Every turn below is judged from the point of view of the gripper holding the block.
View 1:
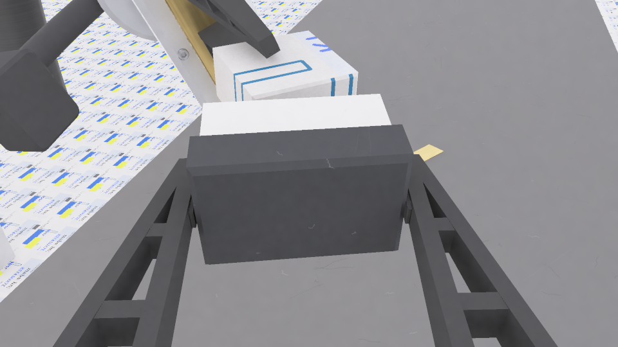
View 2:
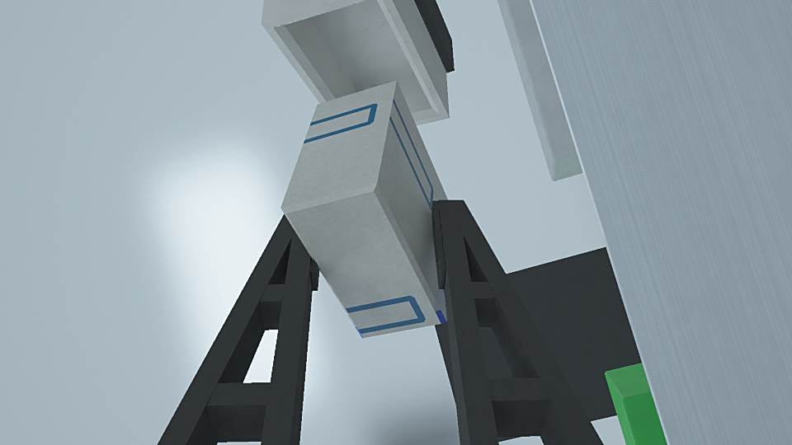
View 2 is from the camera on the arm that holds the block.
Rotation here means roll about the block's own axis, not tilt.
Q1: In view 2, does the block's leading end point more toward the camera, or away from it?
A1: Away
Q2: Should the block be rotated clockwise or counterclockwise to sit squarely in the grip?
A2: Clockwise
